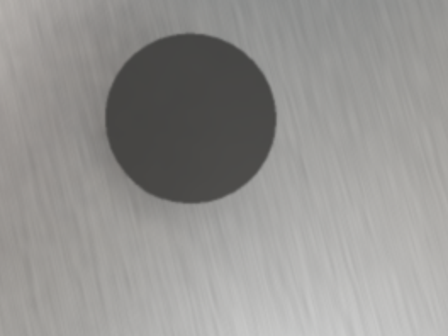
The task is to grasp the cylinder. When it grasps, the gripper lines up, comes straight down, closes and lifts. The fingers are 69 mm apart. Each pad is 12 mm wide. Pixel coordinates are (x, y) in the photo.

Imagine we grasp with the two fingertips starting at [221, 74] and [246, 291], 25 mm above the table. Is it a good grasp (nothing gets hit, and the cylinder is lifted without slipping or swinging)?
No.
